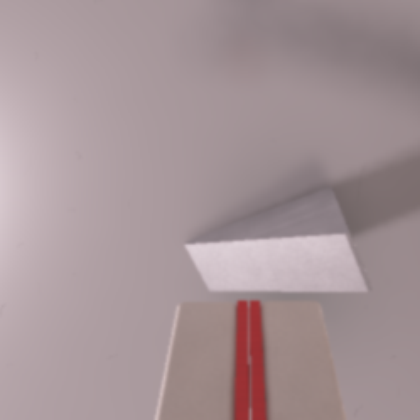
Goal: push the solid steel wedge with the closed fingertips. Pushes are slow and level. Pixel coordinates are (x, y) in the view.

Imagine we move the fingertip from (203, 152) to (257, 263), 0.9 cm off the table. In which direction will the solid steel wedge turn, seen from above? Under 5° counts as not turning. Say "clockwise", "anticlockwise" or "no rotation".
anticlockwise
